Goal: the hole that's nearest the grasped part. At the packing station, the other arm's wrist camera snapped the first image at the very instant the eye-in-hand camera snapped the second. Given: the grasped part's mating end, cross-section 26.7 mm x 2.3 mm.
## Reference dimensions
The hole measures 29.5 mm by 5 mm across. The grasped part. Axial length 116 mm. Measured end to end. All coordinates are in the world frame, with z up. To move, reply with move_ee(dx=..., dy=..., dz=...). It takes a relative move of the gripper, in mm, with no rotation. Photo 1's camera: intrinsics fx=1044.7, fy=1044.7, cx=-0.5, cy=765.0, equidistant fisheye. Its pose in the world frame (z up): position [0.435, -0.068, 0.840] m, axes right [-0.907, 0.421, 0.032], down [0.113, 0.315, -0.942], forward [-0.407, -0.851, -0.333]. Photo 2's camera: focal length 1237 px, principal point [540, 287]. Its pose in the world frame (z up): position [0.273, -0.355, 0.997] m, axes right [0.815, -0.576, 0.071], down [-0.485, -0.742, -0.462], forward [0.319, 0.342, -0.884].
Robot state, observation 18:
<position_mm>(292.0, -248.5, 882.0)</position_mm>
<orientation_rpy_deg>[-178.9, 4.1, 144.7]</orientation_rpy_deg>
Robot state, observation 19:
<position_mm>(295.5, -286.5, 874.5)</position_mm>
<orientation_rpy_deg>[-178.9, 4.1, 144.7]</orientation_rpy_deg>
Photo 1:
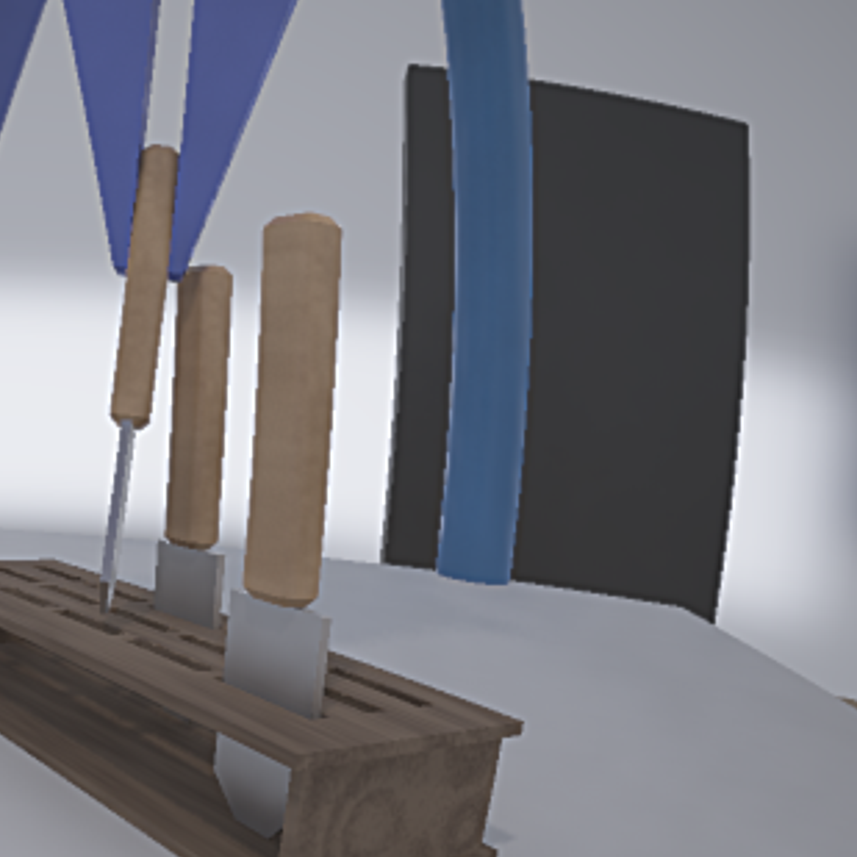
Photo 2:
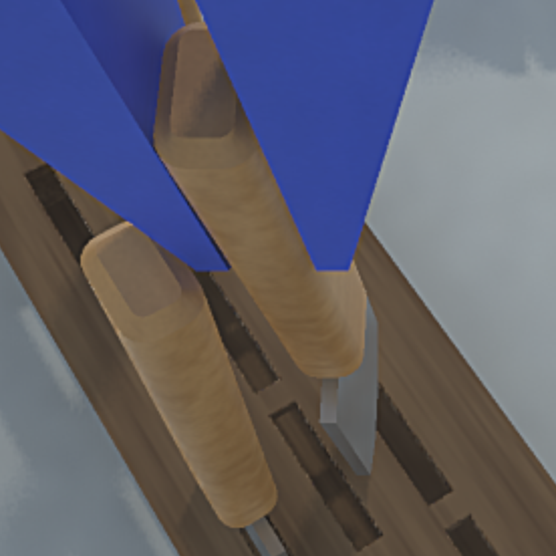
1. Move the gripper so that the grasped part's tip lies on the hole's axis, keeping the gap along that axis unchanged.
move_ee(dx=1.4, dy=-4.7, dz=0.0)

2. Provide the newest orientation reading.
[-178.9, 4.1, 144.7]

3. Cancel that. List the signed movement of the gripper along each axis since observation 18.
(3.5, -38.0, -7.5)
